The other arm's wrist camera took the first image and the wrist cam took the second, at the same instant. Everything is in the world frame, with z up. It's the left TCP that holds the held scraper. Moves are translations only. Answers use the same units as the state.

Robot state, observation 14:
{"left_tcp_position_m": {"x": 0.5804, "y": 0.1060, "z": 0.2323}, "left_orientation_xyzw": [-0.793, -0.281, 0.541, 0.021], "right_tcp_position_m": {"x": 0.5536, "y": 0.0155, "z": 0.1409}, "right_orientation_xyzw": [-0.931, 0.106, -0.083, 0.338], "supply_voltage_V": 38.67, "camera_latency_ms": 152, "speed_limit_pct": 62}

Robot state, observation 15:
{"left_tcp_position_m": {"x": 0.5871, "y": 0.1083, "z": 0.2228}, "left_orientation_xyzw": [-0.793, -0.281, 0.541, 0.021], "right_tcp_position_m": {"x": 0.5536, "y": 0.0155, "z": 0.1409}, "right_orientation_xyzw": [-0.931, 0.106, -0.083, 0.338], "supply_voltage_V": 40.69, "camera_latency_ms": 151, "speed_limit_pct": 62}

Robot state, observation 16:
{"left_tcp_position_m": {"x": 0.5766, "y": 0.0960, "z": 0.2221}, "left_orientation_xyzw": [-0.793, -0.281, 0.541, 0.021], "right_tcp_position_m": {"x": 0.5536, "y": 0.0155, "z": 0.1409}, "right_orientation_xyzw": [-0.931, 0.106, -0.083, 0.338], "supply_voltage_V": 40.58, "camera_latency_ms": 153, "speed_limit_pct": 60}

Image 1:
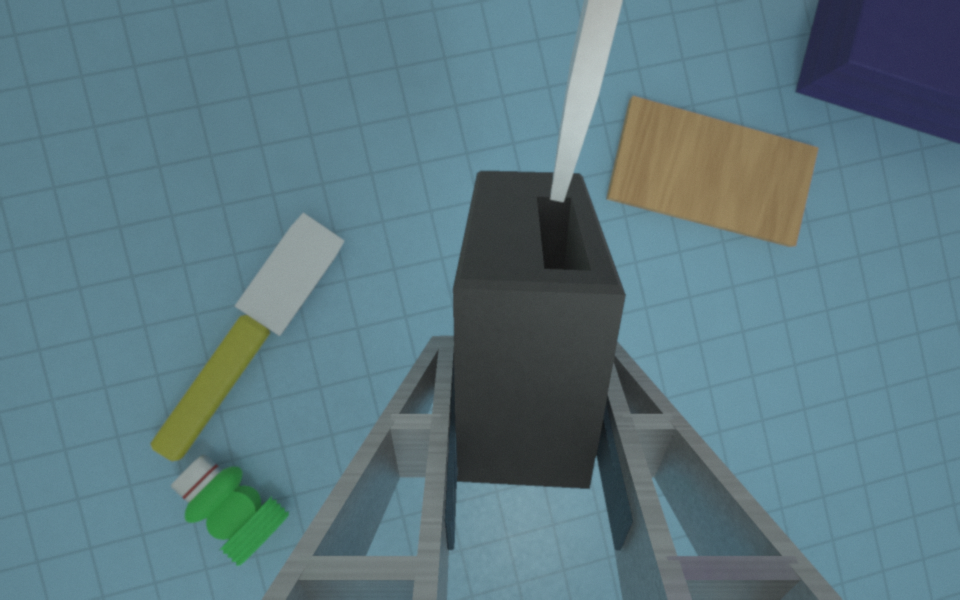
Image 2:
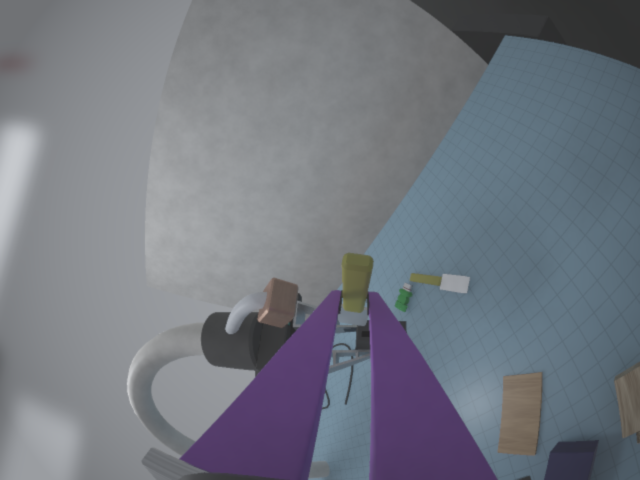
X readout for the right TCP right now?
0.5536
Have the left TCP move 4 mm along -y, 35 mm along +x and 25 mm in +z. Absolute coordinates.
{"x": 0.6116, "y": 0.0920, "z": 0.2471}
